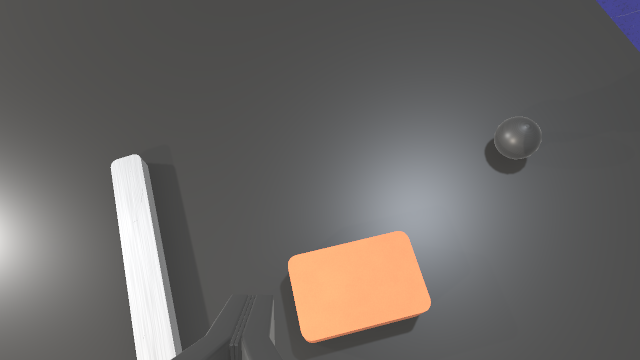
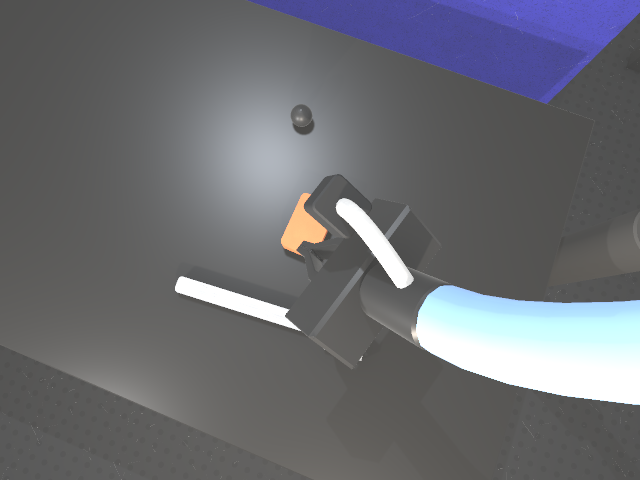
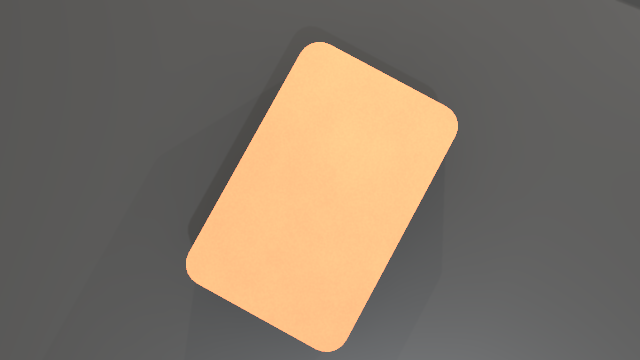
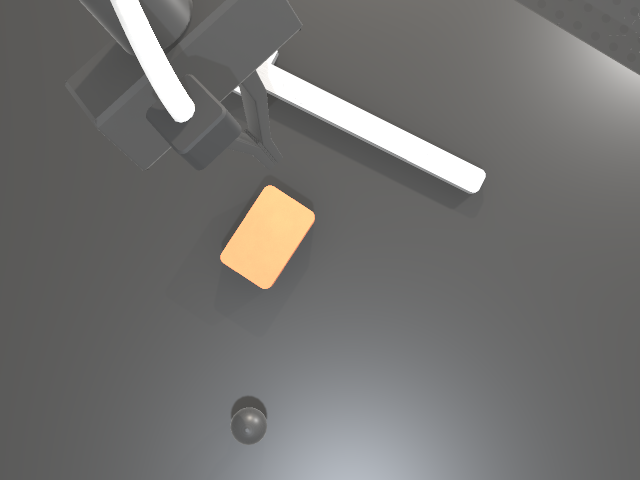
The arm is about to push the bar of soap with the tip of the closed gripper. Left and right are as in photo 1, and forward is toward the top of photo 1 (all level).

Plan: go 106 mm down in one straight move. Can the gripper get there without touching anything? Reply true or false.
true
